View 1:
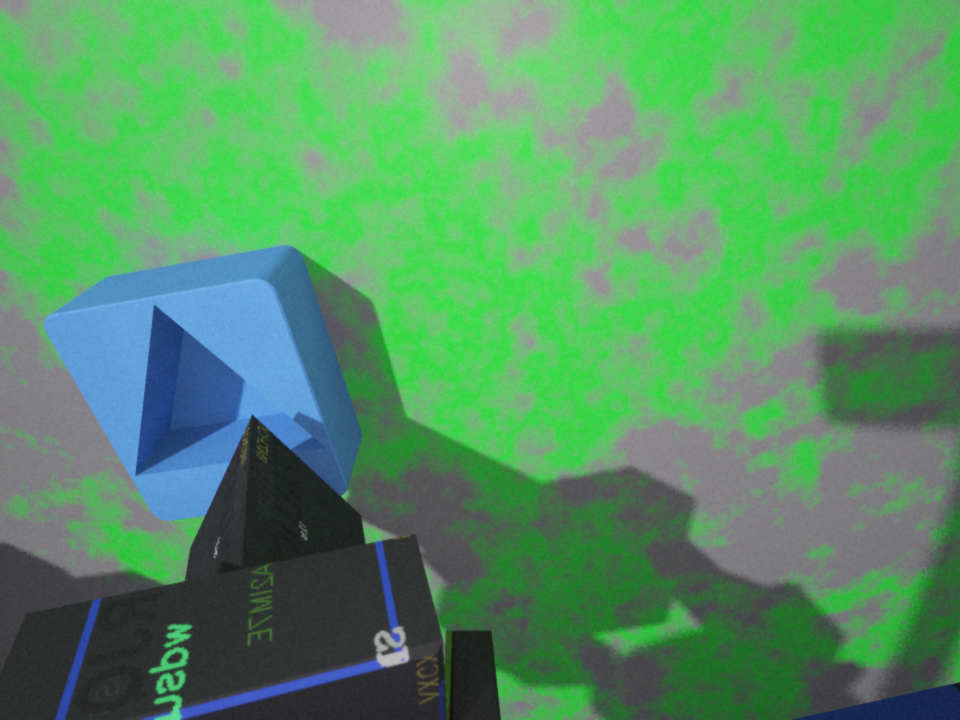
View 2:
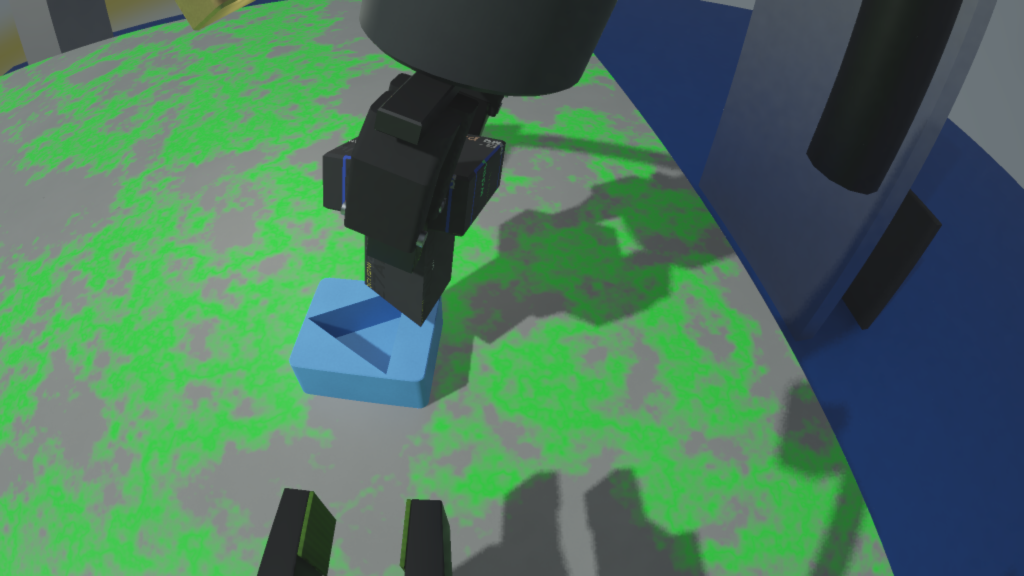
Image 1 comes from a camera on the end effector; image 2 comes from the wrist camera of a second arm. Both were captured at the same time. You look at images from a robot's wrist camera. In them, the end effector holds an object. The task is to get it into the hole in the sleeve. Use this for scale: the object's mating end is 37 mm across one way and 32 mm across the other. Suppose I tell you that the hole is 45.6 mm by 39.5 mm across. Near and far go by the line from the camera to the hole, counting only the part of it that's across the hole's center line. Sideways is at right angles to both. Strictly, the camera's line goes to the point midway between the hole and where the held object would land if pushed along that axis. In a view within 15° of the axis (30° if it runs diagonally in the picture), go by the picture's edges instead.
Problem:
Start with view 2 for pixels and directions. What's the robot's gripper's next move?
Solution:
Tilt the object's tail end 9° to the left and 13° nearer to the camera, pivoting on its tip. Turn it 10° anticlockwise, as seen from its tail end. Move the object 20.1 mm to the left and 3.6 mm nearer to the camera. Then guide it straight in.
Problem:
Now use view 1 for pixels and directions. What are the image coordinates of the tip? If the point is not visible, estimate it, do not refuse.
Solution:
[270, 491]
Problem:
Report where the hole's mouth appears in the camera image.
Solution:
[206, 414]
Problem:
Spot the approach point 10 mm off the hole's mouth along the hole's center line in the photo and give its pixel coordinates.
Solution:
[187, 442]
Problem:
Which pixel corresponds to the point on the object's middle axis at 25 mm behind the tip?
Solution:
[268, 581]
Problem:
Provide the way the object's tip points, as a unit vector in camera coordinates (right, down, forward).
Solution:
[-0.27, -0.48, 0.83]
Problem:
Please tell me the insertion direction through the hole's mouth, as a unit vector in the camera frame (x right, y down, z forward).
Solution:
[0.00, -0.48, 0.88]
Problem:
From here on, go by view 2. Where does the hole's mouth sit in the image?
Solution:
[366, 324]
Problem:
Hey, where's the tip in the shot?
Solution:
[412, 298]
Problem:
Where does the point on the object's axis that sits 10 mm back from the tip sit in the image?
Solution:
[412, 277]
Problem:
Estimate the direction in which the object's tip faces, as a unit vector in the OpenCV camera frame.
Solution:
[-0.14, 0.84, 0.52]
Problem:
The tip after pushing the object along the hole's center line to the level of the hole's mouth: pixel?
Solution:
[413, 309]
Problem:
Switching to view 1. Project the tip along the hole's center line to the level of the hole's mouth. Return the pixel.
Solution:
[279, 471]
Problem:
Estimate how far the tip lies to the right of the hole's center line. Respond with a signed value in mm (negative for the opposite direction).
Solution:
19.6
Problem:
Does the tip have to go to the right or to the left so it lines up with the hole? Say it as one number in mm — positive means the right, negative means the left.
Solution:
-19.6
